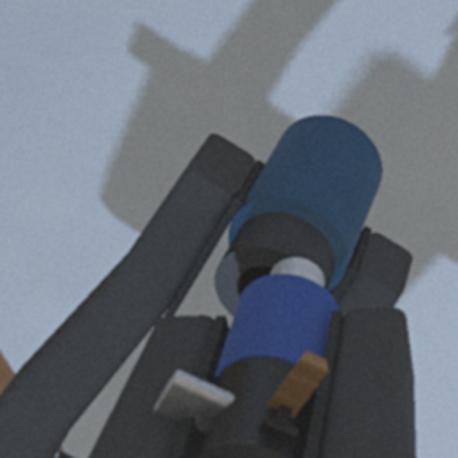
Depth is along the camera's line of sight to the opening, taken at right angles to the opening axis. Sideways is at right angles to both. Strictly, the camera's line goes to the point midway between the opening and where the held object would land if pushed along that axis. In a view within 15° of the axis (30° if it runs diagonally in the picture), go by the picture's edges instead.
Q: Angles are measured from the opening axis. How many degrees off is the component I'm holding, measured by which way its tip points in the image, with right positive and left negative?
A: -6.3°
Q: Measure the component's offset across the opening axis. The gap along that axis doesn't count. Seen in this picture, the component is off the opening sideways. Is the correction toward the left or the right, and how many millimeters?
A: Toward the left, 3.1 mm
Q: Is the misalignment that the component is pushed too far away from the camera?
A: No
